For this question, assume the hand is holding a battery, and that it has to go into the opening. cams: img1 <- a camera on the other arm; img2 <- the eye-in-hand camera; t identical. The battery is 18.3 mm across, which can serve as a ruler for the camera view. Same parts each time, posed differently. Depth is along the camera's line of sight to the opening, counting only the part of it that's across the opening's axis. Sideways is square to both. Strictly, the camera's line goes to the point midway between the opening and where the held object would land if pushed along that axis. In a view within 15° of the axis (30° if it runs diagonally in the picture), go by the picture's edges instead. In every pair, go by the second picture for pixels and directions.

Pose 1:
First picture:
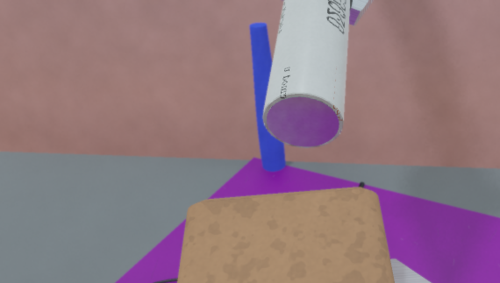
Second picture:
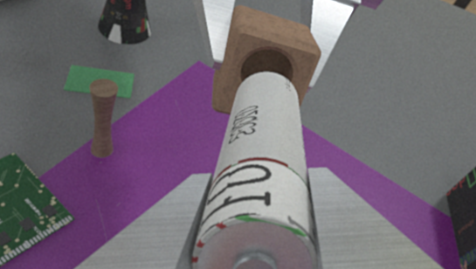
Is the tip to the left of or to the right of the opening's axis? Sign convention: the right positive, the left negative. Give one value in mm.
-1.7

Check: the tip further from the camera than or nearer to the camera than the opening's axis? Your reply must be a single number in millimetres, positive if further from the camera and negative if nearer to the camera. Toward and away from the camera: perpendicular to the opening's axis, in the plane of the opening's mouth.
-4.7

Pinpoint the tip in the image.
(266, 101)

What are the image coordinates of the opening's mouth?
(267, 76)

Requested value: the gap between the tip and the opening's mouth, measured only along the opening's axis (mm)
26.3 mm

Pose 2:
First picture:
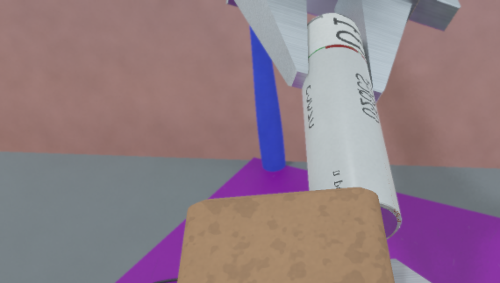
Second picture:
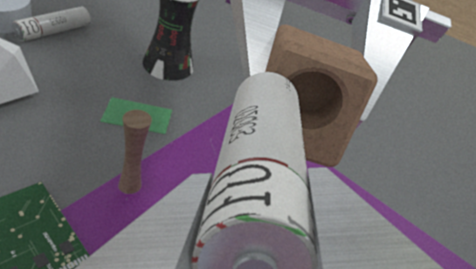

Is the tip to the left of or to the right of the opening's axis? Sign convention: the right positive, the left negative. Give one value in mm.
-13.4

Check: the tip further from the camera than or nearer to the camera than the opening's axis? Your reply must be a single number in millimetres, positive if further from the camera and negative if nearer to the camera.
-2.3

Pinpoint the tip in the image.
(266, 101)

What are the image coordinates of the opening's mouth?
(312, 103)

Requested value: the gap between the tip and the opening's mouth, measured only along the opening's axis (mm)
1.7 mm

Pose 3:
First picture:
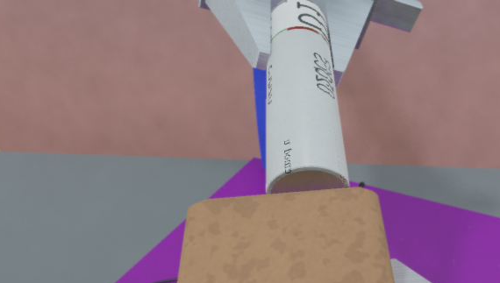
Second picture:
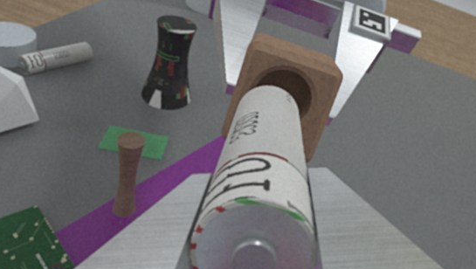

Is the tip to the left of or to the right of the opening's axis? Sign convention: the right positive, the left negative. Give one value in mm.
-4.4

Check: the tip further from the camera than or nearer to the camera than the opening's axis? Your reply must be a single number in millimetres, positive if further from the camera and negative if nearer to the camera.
+1.9

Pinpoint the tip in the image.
(267, 115)

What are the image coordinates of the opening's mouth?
(282, 99)

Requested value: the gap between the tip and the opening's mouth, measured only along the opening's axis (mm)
11.0 mm

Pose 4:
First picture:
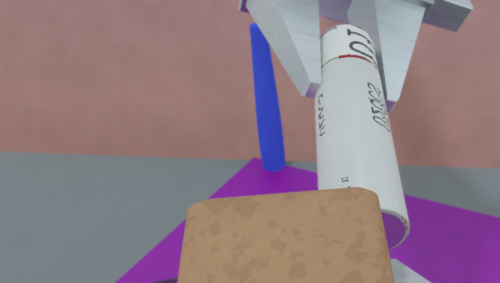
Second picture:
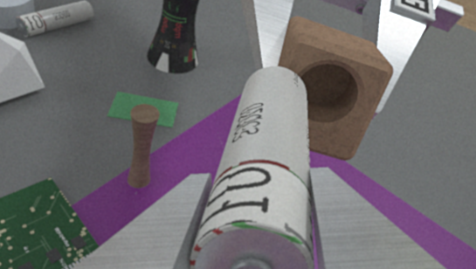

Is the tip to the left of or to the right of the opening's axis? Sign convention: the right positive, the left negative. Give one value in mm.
-15.0

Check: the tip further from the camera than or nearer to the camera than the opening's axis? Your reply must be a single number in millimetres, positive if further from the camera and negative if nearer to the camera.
-2.8

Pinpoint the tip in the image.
(275, 95)

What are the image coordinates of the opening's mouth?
(327, 96)

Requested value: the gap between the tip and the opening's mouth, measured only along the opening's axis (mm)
0.6 mm

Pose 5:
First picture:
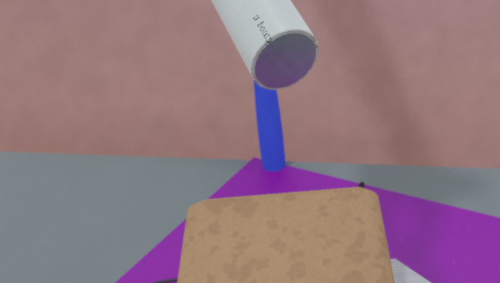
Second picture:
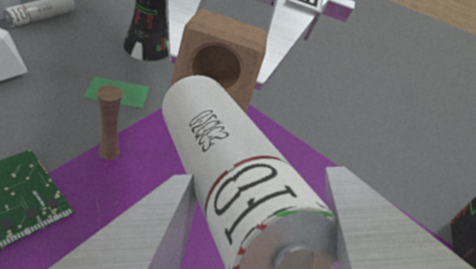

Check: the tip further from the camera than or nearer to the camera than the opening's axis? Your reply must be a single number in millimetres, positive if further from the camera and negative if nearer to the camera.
-5.6

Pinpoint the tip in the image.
(195, 106)

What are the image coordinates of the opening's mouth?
(215, 70)

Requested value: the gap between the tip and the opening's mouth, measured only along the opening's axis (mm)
46.0 mm
